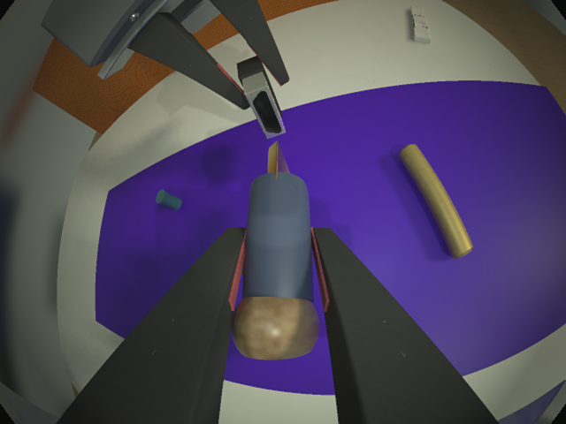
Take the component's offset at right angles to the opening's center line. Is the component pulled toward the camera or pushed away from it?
pushed
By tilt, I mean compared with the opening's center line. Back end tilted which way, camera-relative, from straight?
Toward the camera.
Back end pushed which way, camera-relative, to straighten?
Away from the camera.
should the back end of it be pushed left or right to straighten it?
right
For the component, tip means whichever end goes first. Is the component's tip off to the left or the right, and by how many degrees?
The right, 12°
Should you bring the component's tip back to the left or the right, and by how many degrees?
The left, 12°
